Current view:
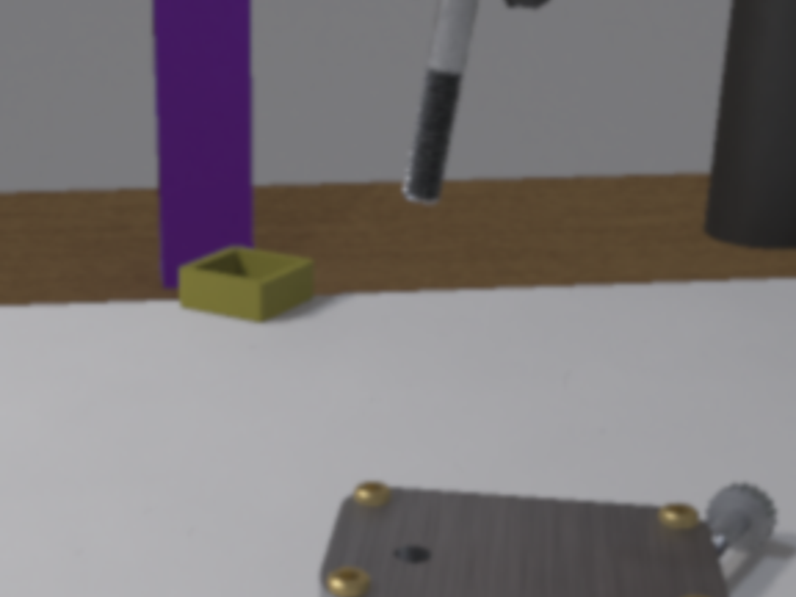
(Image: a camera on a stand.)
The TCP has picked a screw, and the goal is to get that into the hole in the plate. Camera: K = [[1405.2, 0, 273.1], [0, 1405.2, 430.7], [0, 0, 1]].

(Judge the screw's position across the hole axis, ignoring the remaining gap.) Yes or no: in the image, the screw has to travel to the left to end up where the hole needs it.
No

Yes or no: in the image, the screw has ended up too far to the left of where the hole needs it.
Yes

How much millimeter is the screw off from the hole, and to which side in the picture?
0.9 mm to the left

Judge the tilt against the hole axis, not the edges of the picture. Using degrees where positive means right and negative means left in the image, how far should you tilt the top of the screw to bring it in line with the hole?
-8°

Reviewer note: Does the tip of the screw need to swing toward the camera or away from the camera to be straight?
The tip needs to swing 4° toward the camera.

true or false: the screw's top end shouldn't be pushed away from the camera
false

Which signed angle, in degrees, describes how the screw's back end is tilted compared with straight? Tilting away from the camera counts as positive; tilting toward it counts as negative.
-4°
